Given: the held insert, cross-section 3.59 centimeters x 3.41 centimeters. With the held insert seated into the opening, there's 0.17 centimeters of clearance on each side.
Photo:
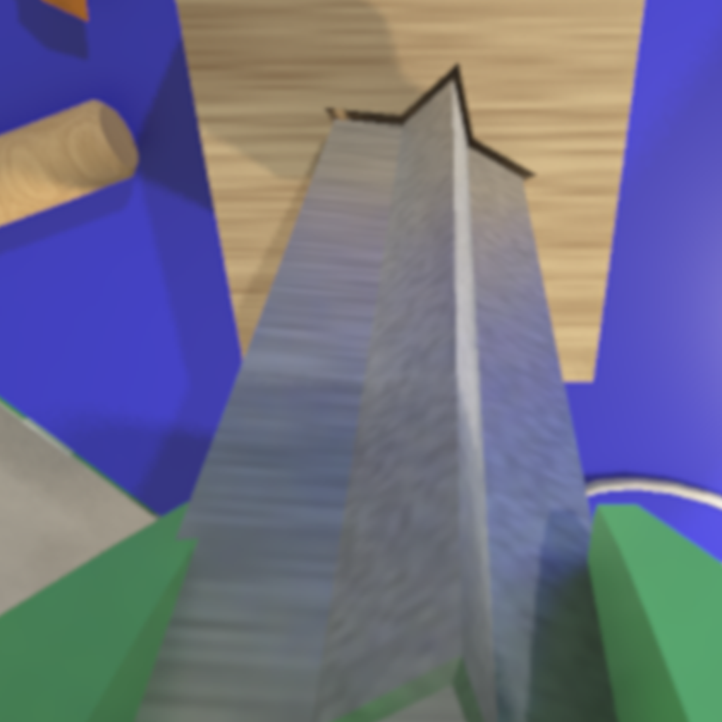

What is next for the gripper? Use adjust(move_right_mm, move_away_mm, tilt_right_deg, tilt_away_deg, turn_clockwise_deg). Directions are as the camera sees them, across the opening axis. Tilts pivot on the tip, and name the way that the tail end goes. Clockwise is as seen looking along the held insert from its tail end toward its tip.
adjust(0.2, 1.4, 0, 0, 0)
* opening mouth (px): (422, 174)
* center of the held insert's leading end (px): (421, 176)
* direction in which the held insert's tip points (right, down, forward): [0.01, -0.57, 0.82]
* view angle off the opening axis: 22°
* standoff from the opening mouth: 4.8 mm
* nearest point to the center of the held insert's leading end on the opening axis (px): (421, 184)
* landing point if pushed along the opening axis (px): (422, 167)
